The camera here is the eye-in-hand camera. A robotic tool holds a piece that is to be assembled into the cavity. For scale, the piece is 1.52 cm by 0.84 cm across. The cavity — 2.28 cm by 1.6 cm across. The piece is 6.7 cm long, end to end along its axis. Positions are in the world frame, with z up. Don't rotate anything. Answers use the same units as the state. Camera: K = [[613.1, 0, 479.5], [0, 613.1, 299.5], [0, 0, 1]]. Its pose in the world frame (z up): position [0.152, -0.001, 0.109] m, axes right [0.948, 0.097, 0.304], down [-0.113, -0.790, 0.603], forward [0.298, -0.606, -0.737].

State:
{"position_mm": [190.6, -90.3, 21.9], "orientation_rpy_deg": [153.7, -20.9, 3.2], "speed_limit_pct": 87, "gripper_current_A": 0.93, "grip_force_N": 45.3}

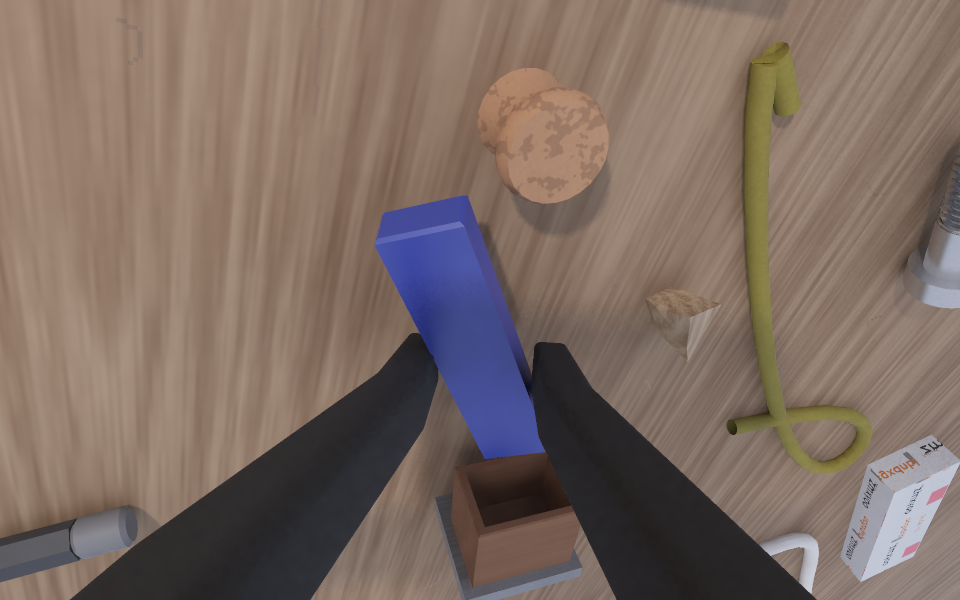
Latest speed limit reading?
87%
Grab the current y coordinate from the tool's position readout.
-90.3
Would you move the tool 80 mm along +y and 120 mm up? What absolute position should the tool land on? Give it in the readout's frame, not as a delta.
[190.6, -10.3, 141.9]
